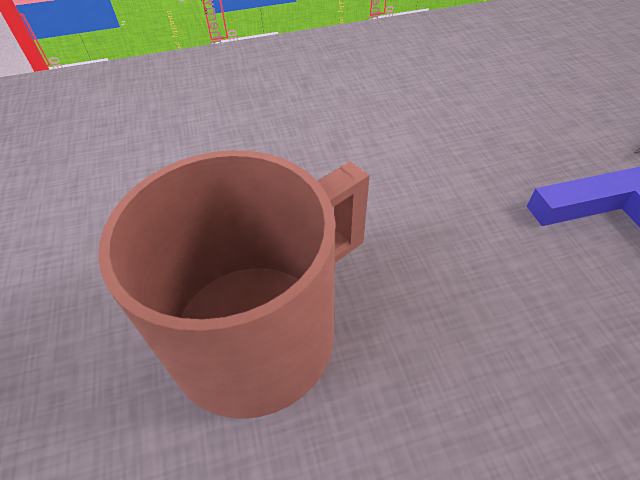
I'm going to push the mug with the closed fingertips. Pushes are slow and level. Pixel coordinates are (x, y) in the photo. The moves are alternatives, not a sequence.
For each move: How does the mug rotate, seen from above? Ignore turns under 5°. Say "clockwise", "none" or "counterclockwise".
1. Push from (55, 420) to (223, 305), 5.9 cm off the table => counterclockwise
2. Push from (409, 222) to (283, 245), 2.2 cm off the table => counterclockwise
